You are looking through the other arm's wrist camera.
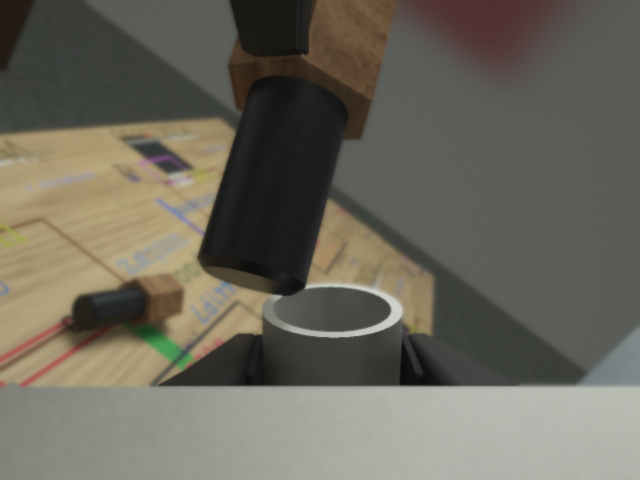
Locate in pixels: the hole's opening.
[331, 307]
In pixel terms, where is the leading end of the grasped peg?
[248, 282]
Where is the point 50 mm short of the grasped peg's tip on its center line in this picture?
[303, 89]
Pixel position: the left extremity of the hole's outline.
[272, 308]
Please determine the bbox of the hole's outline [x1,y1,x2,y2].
[272, 286, 391, 331]
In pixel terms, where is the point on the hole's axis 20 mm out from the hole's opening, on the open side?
[332, 223]
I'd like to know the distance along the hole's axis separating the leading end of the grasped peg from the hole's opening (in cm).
0.72 cm
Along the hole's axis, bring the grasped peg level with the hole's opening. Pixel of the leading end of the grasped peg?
[249, 311]
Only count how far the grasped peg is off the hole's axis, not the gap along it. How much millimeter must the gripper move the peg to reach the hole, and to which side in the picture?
18.8 mm to the right
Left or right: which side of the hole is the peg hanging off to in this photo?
left
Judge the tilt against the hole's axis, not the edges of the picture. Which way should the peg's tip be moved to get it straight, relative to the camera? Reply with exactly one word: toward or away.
away
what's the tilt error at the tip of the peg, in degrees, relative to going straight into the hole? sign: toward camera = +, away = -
+31°
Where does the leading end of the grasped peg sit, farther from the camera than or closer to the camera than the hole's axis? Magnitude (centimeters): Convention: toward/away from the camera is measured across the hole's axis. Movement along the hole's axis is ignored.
closer, 0.21 cm
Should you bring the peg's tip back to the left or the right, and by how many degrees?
The right, 15°
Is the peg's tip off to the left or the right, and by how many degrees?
The left, 15°
